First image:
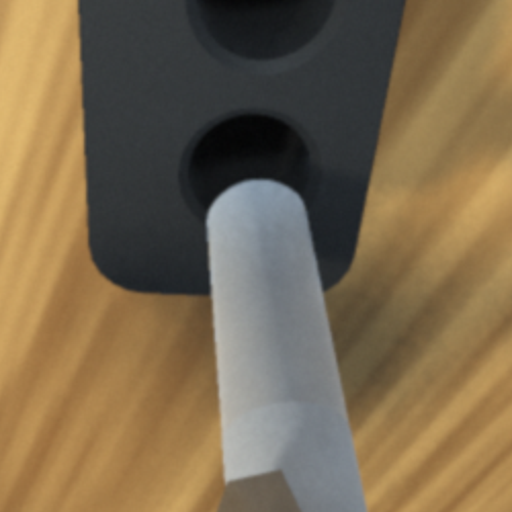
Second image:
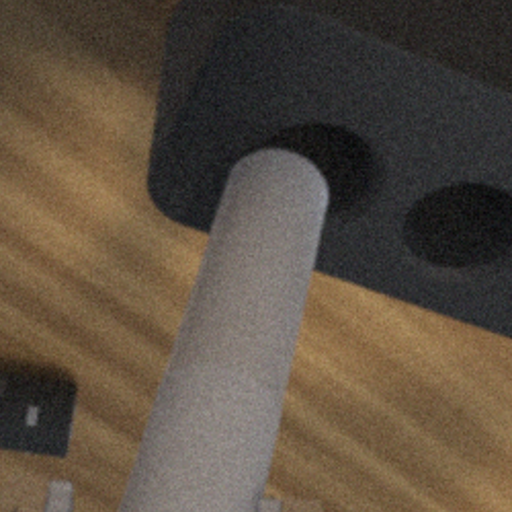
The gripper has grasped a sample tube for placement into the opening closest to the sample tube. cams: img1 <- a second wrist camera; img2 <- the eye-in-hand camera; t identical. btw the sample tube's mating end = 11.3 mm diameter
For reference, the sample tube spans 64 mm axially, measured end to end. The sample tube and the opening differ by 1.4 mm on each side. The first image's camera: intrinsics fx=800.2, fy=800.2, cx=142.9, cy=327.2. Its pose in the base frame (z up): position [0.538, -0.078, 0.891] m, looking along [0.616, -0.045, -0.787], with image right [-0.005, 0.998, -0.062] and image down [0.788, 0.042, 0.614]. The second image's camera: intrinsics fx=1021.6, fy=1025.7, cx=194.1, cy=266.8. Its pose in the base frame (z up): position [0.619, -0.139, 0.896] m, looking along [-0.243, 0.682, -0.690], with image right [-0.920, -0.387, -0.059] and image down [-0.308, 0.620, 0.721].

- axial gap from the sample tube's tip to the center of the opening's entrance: 2.2 mm
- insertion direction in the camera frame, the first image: [0.06, -0.61, 0.79]

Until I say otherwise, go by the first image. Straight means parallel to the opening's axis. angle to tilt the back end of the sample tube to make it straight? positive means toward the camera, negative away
+10°

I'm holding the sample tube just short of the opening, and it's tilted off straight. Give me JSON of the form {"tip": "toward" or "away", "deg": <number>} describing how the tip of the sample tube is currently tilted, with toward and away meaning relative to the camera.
{"tip": "toward", "deg": 10}
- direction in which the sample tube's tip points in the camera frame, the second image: [0.23, -0.69, 0.68]
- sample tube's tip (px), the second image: (279, 185)
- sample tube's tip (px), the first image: (255, 215)

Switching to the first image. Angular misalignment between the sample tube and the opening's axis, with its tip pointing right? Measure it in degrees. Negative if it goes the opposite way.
-1

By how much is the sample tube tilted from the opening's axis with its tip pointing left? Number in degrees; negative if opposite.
1
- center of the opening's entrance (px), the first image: (249, 176)
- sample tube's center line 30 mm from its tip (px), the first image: (284, 427)
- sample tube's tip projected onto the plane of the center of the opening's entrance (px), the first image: (254, 206)
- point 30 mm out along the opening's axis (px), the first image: (264, 338)
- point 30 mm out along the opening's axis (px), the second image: (319, 389)
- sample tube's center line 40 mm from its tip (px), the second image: (197, 483)
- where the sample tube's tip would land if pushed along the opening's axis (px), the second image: (279, 172)

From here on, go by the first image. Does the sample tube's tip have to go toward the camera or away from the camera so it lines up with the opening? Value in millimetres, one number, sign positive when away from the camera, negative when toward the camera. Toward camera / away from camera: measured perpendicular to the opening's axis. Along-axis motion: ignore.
-4.0
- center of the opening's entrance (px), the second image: (313, 178)
